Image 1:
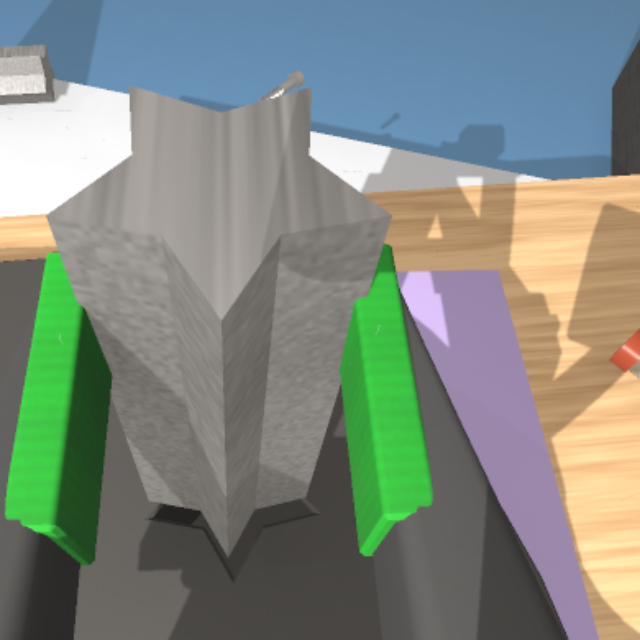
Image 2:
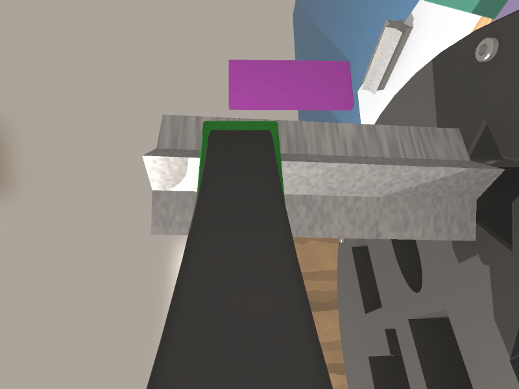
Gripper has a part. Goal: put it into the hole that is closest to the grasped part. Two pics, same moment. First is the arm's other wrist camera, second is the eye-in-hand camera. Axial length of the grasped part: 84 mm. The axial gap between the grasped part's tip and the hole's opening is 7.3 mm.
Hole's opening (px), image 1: [233, 488]
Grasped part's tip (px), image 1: [227, 474]
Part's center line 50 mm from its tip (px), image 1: [225, 353]
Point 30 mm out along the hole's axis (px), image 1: [227, 437]
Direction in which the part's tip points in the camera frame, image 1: [-0.04, 0.53, 0.85]
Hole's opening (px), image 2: [479, 187]
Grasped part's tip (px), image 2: [453, 186]
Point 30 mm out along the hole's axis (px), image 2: [379, 188]
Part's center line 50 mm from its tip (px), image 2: [284, 181]
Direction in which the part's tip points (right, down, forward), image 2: [1.00, 0.03, 0.07]
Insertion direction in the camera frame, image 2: [1.00, -0.01, 0.05]
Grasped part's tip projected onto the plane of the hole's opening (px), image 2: [476, 186]
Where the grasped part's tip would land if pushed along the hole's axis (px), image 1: [229, 485]

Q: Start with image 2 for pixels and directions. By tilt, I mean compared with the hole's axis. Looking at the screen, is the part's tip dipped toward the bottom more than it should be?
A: Yes

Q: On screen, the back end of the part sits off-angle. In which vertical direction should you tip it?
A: Down

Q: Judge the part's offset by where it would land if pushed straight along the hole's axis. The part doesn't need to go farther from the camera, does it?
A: No, it doesn't.

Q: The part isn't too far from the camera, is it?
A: Yes, it is.

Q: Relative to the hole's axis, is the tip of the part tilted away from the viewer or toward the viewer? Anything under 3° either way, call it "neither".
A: neither

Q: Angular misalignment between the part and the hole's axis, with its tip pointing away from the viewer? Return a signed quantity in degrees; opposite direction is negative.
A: 1

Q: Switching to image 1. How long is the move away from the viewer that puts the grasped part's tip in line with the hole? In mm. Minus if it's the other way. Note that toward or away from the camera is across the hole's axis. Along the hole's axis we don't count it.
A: -0.8

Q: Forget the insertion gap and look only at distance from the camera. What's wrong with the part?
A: Too far from the camera.
